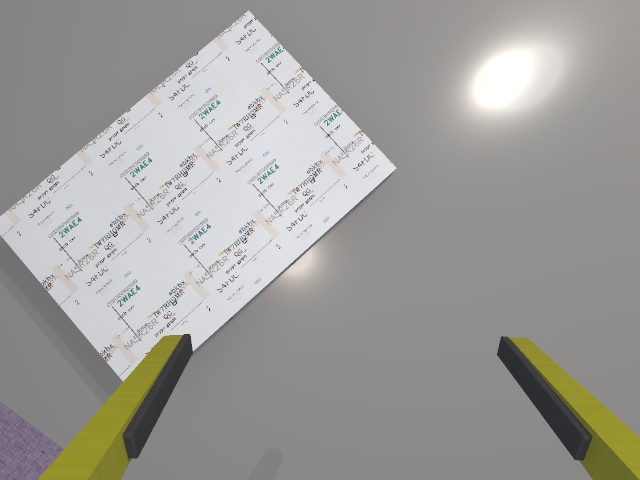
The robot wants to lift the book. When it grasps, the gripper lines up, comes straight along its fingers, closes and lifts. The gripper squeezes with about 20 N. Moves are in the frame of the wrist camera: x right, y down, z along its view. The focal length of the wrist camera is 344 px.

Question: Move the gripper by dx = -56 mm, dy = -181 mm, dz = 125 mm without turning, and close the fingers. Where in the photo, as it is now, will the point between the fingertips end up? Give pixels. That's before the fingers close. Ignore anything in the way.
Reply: [252, 32]

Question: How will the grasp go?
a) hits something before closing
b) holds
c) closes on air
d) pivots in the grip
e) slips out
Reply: e

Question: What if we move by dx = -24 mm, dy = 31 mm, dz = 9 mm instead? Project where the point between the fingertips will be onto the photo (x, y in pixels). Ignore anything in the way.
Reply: [277, 421]

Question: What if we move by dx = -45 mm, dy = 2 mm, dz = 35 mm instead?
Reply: [236, 323]

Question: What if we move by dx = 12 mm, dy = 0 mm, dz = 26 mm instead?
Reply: [370, 325]

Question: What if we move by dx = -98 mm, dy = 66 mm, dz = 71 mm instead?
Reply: [156, 425]

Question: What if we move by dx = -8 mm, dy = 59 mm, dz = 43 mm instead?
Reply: [322, 442]

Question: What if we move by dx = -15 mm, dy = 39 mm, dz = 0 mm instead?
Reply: [300, 458]

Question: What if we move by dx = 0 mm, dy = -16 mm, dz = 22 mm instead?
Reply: [341, 287]

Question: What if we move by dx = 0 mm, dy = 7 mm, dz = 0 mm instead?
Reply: [345, 363]
